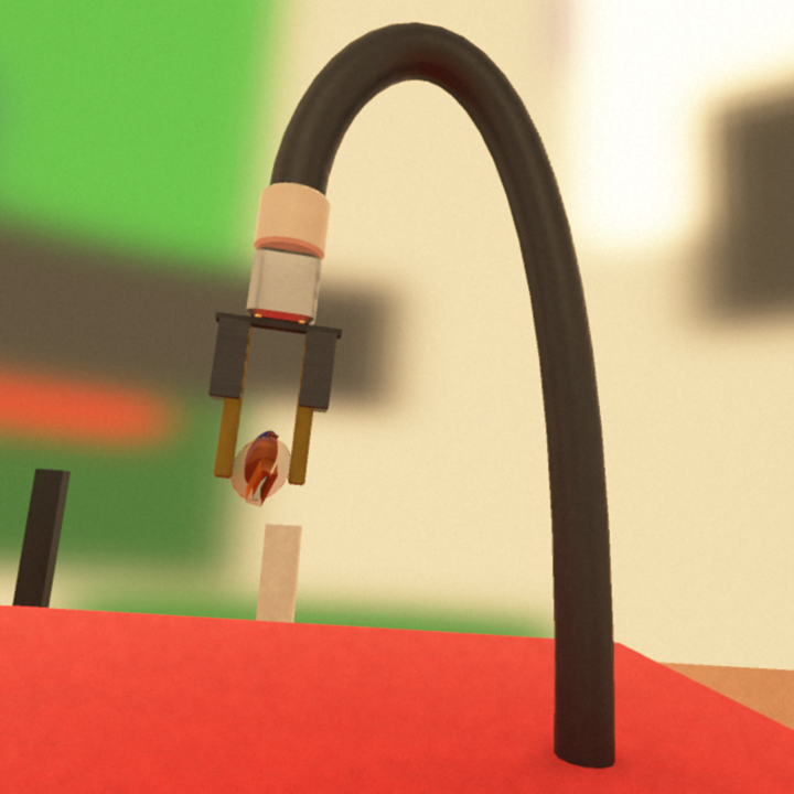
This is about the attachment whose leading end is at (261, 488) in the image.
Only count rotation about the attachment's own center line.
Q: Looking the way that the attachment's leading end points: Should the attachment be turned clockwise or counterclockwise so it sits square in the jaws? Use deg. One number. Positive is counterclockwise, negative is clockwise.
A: -19
